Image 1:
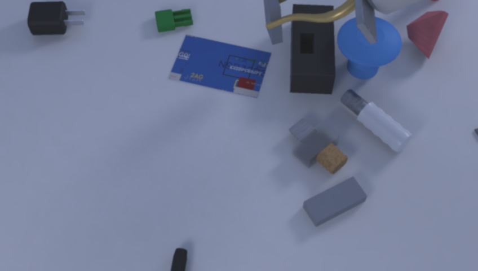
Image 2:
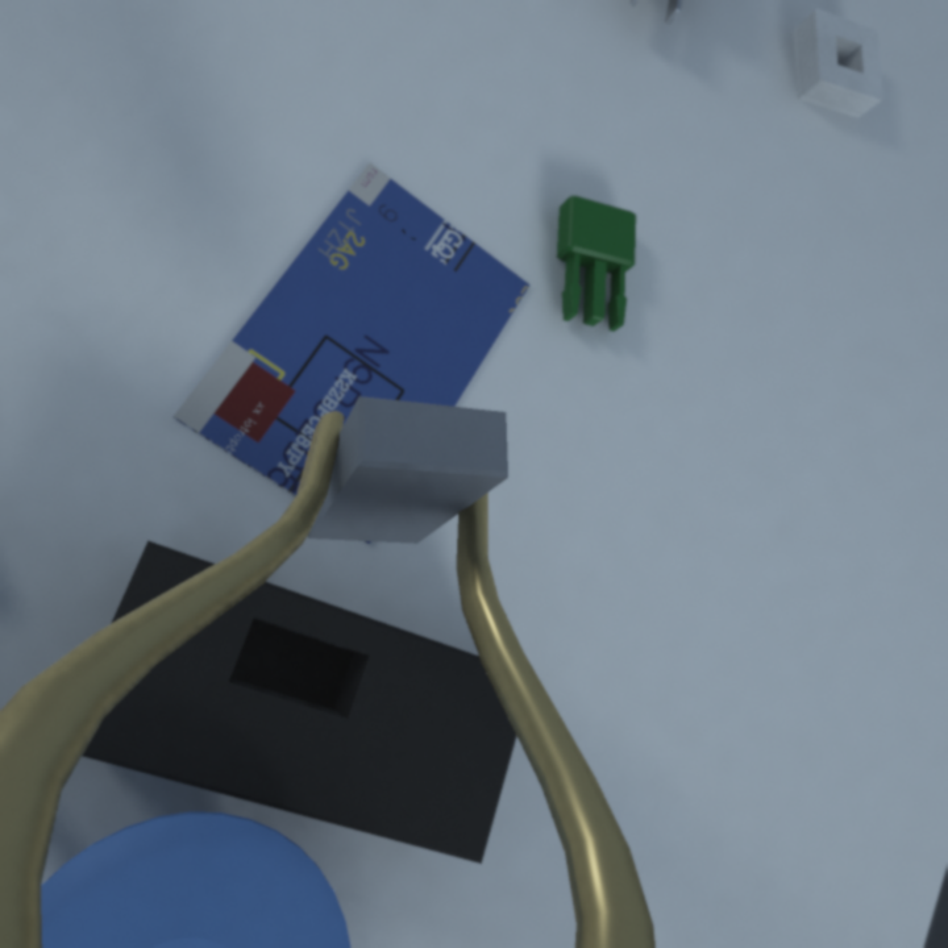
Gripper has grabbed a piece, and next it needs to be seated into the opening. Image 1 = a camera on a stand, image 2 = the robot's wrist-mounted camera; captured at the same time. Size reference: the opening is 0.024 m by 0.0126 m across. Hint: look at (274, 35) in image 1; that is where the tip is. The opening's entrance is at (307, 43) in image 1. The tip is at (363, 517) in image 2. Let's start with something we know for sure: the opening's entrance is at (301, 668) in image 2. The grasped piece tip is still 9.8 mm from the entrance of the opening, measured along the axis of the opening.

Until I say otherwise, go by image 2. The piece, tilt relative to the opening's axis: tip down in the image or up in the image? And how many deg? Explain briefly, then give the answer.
Tip at (363, 517)
30 mm back along its center line: (401, 475)
If it were straight, that would be at (405, 494)
The difference has a component of 19.6 px up in the image
At about 6.27 px/mm, that's 19.6 / 6.27 = 3.1 mm
Its tail end leans asin(3.1 / 30) = 6° that way, so its tip points down in the image
Answer: Down, 6°

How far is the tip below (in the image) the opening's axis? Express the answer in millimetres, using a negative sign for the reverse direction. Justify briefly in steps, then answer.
Tip at (363, 517), opening at (301, 668)
Gap along the axis ≈ 9.8 mm
Pushed straight in, it lands at (353, 522)
Its miss has a component of 146.1 px up in the image
Scale that way ≈ 5.09 px/mm
Offset = 146.1 / 5.09 = 28.7 mm
Answer: -28.7

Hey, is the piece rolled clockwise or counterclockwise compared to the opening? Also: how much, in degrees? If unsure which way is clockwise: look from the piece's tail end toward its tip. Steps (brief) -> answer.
Across its tip, its midline runs from (312, 514) to (413, 519)
Matched to the opening, that would run from (315, 499) to (410, 534)
So it's rolled about 17° counterclockwise
Answer: Counterclockwise, 17°

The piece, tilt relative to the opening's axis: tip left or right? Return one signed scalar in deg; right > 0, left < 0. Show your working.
Tip at (363, 517)
30 mm back along its center line: (401, 475)
If it were straight, that would be at (405, 494)
The difference has a component of 3.9 px left
At about 6.16 px/mm, that's 3.9 / 6.16 = 0.6 mm
Its tail end leans asin(0.6 / 30) = 1° that way, so its tip points right
Answer: 1

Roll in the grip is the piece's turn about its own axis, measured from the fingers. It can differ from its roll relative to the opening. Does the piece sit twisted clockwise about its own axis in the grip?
No

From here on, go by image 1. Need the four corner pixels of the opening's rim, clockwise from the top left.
(300, 32), (313, 33), (314, 53), (300, 53)

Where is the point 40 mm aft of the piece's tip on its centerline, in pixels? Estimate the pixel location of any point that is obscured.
(272, 6)

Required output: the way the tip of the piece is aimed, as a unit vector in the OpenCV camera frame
[0.10, 0.48, 0.87]

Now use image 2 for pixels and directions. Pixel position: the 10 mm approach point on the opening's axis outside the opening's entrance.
(309, 671)

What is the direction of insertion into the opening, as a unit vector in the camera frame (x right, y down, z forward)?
[-0.34, 0.18, 0.92]

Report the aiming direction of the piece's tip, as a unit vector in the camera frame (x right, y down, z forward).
[-0.32, 0.28, 0.90]

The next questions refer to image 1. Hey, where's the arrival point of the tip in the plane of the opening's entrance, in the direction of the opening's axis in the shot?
(274, 42)
